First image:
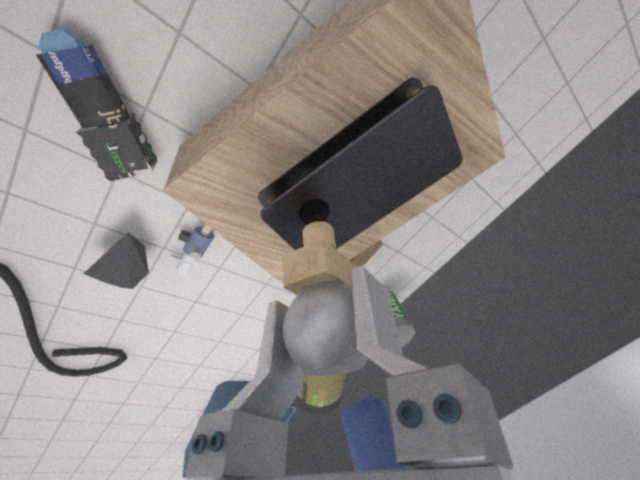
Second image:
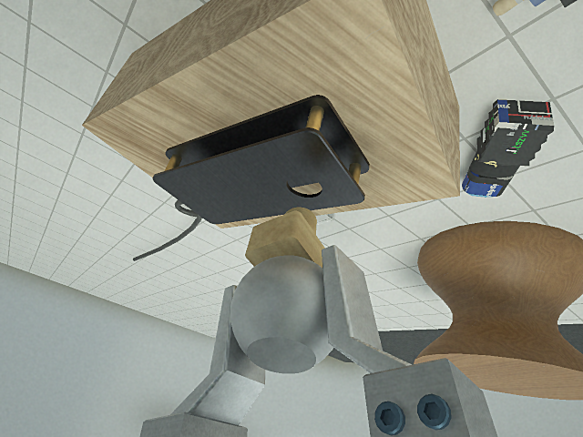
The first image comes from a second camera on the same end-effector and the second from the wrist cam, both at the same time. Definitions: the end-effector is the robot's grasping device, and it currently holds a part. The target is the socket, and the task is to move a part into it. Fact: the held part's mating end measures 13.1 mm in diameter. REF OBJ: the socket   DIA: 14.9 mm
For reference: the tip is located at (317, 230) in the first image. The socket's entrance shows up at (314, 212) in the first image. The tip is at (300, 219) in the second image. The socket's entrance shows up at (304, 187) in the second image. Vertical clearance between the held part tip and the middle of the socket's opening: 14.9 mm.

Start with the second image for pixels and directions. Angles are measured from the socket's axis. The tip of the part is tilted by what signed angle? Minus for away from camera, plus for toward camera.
-21°
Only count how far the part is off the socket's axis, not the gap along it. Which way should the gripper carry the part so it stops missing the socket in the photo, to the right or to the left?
It should carry it to the left.
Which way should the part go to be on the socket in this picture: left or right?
left
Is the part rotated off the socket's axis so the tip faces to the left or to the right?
left
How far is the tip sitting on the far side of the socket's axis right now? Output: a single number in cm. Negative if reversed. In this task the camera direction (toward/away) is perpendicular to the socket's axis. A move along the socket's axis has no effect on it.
0.03
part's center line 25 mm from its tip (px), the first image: (324, 283)
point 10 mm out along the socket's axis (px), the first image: (319, 224)
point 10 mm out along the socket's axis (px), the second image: (298, 207)
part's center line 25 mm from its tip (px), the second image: (293, 268)
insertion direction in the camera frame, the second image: [0.22, -0.85, 0.48]
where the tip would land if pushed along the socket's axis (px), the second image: (307, 188)
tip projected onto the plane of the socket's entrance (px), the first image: (311, 212)
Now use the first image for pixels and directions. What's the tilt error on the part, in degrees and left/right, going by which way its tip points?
11° right
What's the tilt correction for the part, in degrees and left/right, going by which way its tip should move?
11° left
